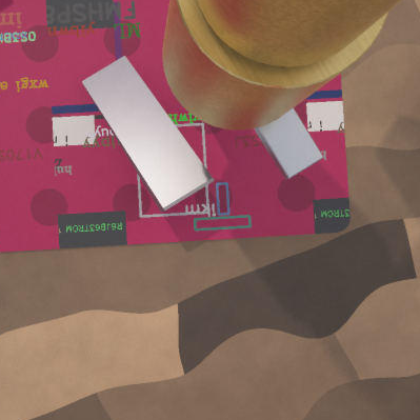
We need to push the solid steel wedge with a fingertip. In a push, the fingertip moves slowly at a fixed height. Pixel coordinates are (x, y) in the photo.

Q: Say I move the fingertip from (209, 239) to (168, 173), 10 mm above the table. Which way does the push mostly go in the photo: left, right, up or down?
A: up

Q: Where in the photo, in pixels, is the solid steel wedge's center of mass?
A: (155, 149)

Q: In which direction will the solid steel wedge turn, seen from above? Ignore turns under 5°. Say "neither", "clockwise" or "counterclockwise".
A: neither
